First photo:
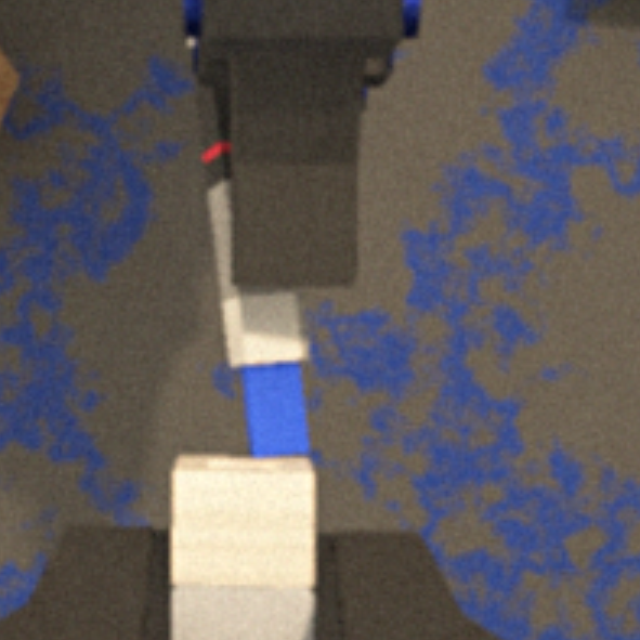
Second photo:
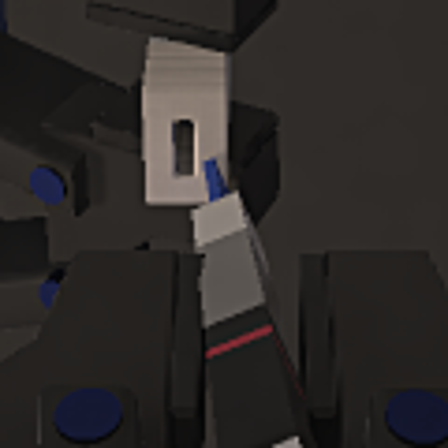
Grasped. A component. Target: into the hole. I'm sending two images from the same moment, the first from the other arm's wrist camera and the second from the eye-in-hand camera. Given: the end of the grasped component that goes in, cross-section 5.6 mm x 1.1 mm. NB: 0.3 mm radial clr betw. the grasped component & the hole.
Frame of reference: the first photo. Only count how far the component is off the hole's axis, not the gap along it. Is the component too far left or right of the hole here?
right

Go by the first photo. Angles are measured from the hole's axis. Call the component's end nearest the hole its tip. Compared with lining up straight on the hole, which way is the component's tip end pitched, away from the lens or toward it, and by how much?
Toward the lens, 6.6°

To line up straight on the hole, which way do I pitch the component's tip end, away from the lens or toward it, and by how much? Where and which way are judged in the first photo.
Away from the lens, 6.6°

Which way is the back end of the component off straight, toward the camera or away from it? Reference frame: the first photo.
Away from the camera, by 6.6°.

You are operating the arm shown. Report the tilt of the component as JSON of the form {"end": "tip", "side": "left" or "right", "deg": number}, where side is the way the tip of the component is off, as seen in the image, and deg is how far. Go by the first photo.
{"end": "tip", "side": "right", "deg": 6.4}

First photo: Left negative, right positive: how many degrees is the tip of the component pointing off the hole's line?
6.4°

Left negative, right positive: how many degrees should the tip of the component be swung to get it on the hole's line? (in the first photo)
-6.4°

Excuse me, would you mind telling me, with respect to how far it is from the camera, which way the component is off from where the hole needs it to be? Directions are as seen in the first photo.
Too far from the camera

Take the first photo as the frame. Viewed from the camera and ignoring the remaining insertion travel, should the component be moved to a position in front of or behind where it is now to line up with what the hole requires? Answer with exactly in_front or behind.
in_front
